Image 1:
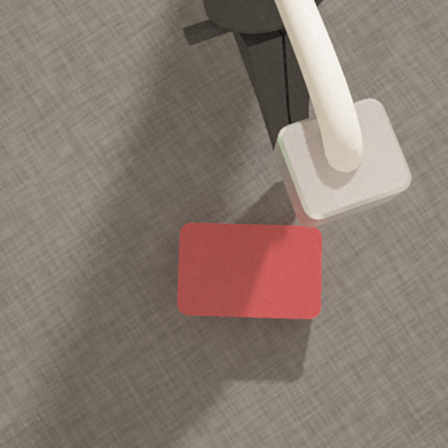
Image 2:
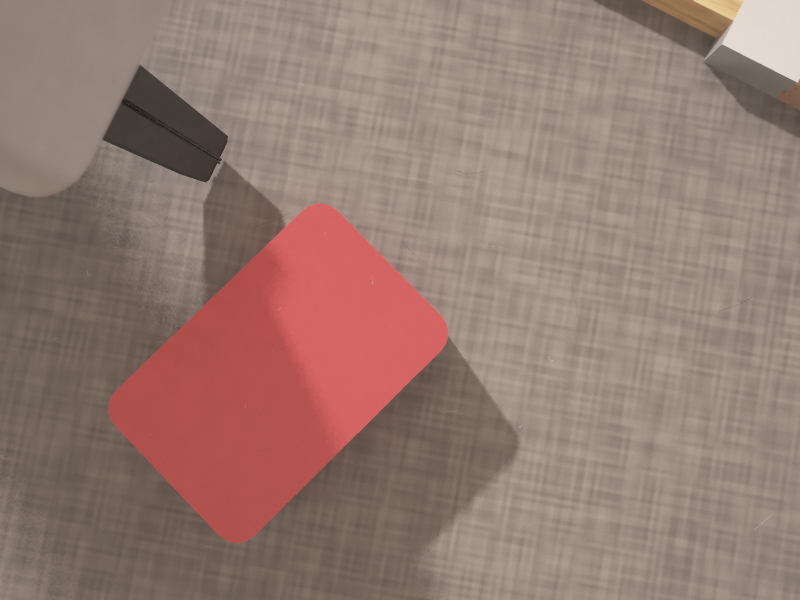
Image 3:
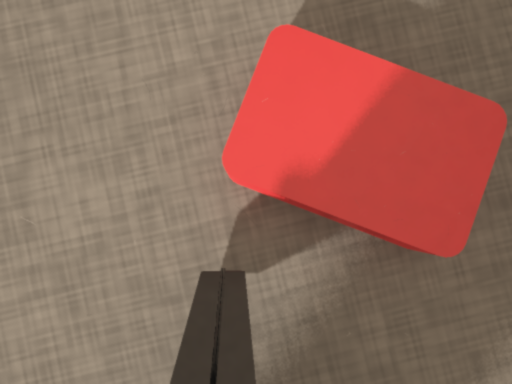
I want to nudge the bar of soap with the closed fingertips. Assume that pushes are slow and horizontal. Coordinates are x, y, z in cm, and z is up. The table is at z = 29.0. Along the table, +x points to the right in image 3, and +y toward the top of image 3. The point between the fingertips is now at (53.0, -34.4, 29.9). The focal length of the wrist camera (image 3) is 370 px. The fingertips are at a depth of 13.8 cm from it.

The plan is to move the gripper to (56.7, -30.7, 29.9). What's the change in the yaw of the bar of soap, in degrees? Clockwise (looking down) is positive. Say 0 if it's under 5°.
0

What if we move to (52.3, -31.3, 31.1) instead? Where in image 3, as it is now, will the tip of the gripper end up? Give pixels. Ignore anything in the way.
(201, 196)
